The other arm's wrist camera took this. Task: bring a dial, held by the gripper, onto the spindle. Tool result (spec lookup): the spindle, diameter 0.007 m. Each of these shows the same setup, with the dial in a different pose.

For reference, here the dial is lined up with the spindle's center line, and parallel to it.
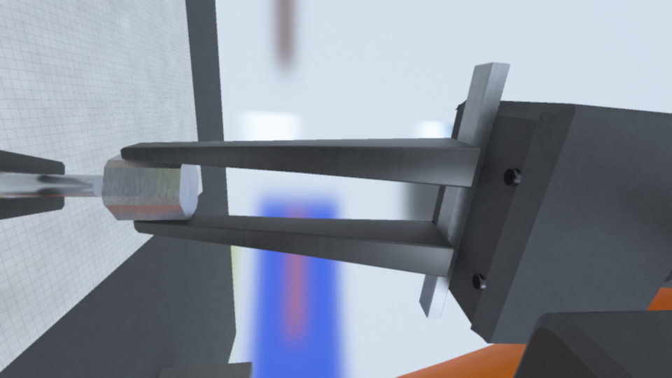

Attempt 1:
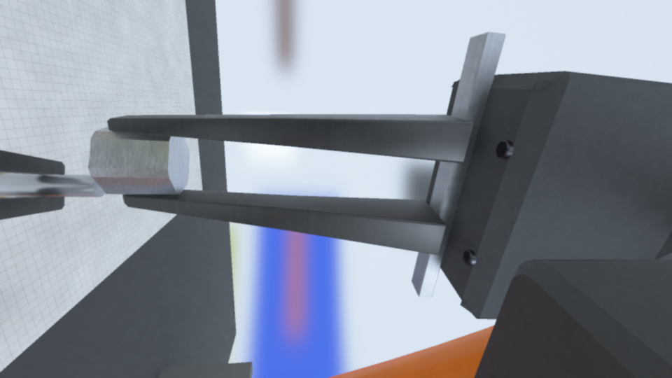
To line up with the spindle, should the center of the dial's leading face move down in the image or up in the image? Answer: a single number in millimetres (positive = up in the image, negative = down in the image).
-8

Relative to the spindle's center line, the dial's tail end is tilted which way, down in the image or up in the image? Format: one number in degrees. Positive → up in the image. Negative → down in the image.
0

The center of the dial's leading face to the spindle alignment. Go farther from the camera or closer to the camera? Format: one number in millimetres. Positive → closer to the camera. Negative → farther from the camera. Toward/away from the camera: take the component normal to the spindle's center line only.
0
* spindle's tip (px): (99, 186)

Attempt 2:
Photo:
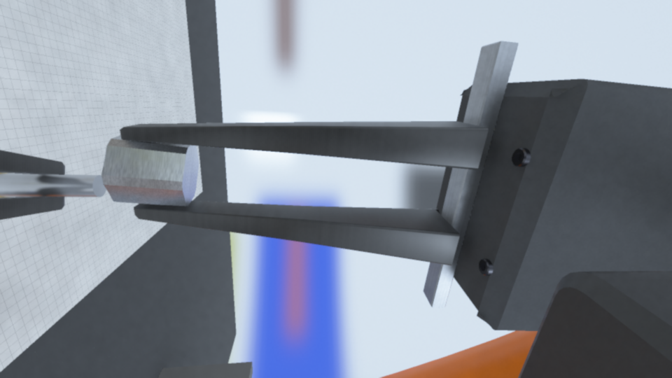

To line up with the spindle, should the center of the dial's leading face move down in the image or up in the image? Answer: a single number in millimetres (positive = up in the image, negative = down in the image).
-6

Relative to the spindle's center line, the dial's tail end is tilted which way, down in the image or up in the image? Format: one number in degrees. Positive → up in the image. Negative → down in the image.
-5

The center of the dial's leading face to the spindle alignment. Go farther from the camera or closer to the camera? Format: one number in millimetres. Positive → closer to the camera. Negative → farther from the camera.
-2
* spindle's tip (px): (99, 186)

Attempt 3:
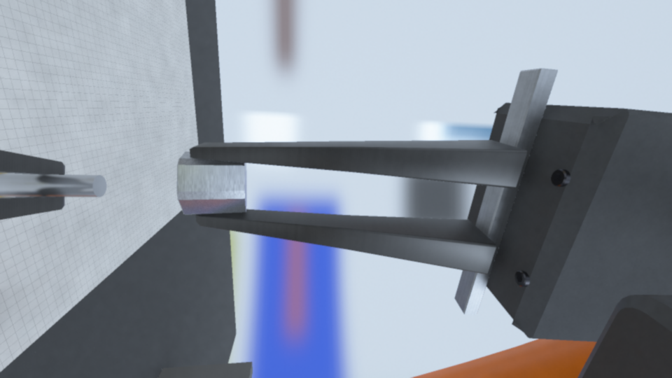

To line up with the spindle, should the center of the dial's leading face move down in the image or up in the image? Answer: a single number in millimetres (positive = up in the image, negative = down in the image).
-1

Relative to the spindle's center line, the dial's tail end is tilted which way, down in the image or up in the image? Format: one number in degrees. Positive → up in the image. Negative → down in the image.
+1

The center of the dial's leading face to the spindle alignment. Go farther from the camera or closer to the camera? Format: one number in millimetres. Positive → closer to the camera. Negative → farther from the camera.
+3
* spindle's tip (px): (99, 186)

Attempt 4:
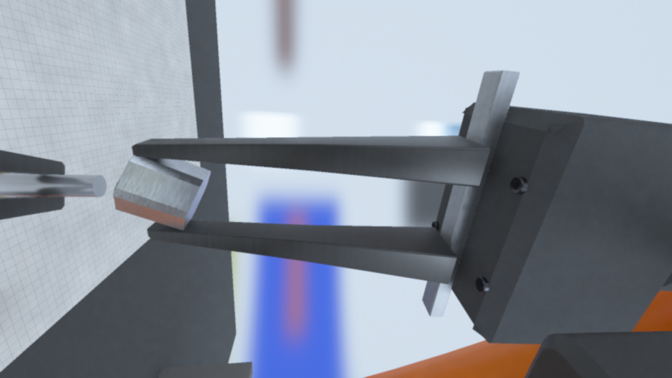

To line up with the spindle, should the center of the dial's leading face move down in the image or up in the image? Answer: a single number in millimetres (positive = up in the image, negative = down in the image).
-3

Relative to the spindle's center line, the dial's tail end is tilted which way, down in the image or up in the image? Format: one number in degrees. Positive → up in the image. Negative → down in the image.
-22

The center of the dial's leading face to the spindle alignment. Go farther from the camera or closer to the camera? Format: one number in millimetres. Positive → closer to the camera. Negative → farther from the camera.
0
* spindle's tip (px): (99, 186)

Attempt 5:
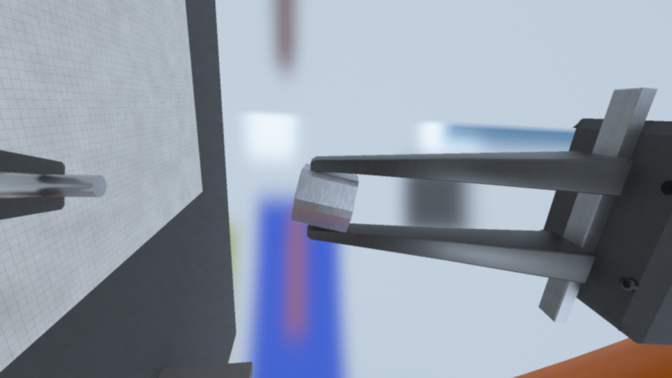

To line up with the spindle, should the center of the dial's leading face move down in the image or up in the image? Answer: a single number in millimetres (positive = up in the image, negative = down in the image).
+1

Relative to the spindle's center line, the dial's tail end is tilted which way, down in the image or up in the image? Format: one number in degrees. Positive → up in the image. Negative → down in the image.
-12

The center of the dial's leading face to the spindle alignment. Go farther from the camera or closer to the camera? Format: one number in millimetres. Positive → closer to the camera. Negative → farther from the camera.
0
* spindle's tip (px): (99, 186)
